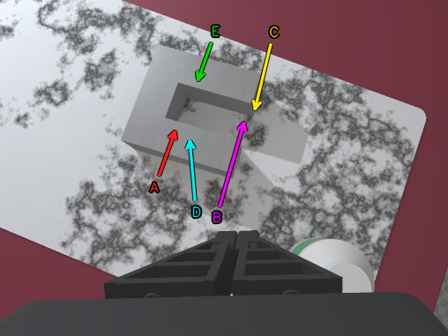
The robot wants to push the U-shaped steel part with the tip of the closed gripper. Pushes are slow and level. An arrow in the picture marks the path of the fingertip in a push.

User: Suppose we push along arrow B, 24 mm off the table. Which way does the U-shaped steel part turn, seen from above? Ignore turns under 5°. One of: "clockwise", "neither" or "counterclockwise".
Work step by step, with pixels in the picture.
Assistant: The push goes from [219, 205] to [243, 122].
In the picture, it goes mostly up.
The center of mass is at [190, 111].
The push's line passes right of the center of mass.
Pushing up, right of the center of mass, turns it counterclockwise.
Answer: counterclockwise
